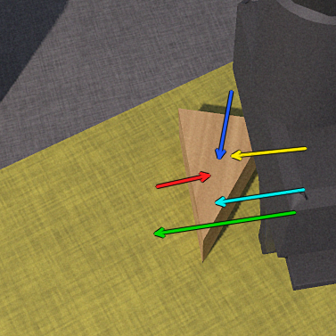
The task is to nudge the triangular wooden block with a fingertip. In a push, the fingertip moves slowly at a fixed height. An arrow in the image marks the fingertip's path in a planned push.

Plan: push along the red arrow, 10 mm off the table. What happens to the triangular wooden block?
It slides along with almost no turn.
